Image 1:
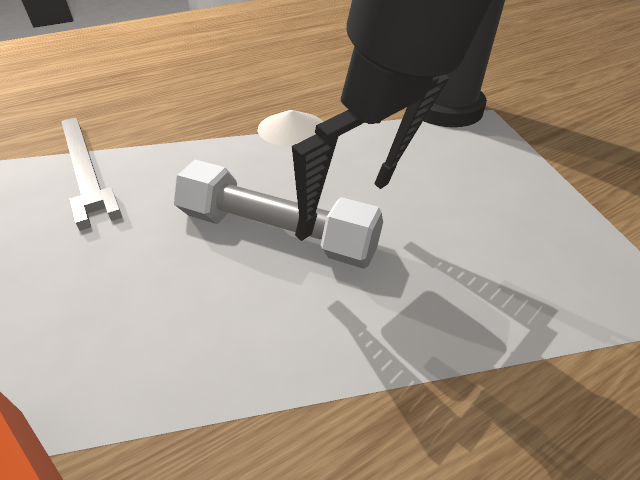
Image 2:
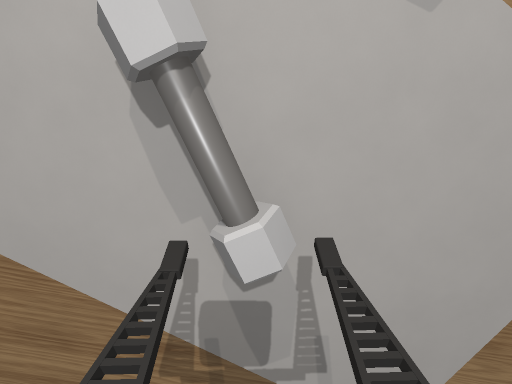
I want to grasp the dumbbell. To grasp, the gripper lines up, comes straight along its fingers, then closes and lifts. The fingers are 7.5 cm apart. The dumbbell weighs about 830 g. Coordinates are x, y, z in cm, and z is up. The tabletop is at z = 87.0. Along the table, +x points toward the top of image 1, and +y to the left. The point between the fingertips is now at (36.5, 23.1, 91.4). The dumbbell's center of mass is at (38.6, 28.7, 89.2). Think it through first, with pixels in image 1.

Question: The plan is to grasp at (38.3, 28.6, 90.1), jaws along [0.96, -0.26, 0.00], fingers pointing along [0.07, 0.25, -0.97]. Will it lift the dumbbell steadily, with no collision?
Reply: Open fingertips: (258, 236) and (289, 179)
Their height above the table: 3.1 cm
Way in: clear.
The fingers overlap it by 0.4 cm from their tips.
They meet a corner or a slope.
That's too steep for friction to hold.
Answer: No
